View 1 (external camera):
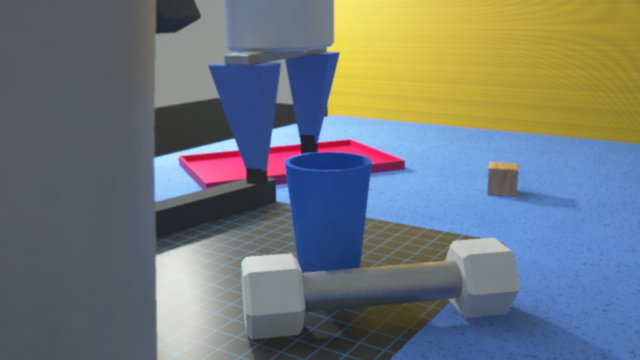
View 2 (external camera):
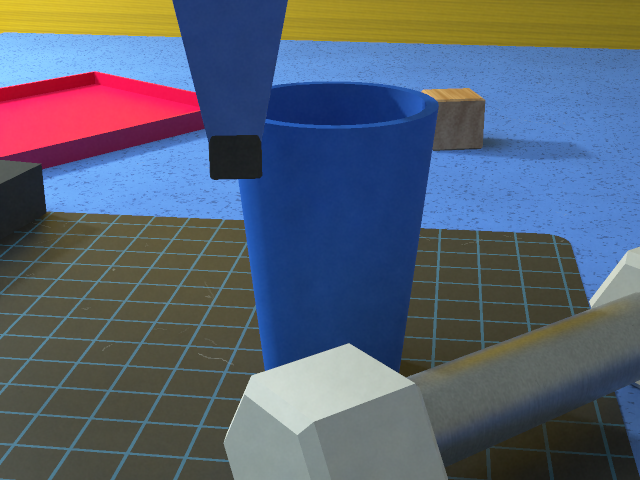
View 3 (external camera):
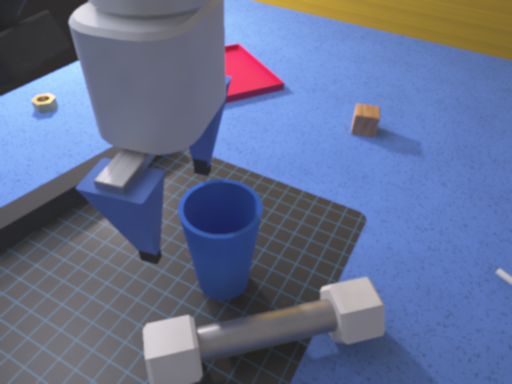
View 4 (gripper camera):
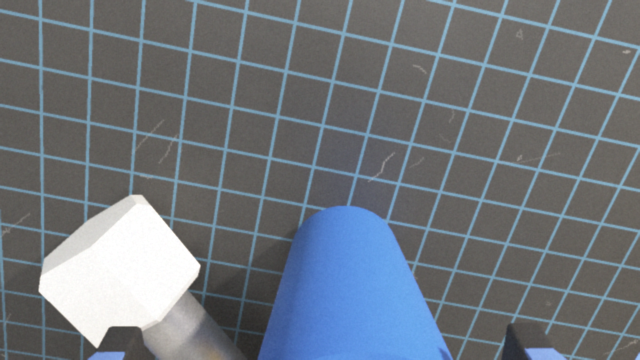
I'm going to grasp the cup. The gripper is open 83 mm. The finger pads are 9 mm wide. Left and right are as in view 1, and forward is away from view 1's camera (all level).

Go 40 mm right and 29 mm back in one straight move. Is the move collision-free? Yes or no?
No
